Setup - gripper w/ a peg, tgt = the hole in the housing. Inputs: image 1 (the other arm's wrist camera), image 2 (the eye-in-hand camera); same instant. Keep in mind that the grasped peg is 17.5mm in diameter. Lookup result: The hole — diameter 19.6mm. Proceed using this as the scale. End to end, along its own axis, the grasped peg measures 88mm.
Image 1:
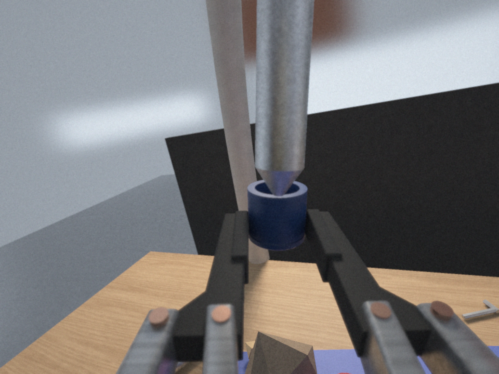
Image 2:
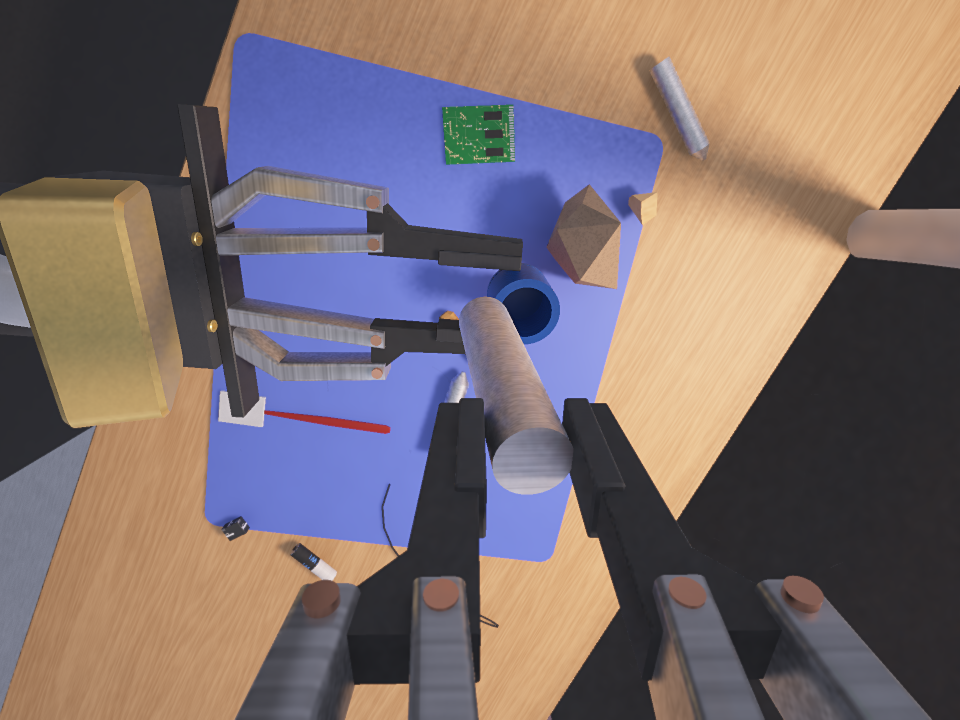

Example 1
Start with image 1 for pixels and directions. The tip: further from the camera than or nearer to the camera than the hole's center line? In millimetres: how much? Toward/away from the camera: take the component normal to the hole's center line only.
nearer, 17 mm
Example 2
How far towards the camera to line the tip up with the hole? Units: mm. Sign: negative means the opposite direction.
-17
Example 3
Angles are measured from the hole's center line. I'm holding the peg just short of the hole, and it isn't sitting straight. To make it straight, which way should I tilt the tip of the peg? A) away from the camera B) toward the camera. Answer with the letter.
A
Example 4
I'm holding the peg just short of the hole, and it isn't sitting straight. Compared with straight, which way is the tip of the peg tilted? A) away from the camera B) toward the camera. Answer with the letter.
B
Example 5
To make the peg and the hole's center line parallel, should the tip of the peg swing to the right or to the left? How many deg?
right, 1°
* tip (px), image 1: [278, 194]
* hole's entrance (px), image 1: [277, 187]
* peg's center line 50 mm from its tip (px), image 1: [283, 44]
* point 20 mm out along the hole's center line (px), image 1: [277, 141]
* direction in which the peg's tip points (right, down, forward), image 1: [-0.01, 0.97, 0.25]
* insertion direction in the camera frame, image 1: [0.01, 0.95, 0.31]
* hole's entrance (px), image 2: [525, 312]
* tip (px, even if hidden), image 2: [480, 309]
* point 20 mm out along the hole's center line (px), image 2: [534, 333]
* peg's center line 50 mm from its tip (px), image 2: [503, 375]
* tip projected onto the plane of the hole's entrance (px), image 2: [479, 307]
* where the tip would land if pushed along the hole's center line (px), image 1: [278, 202]
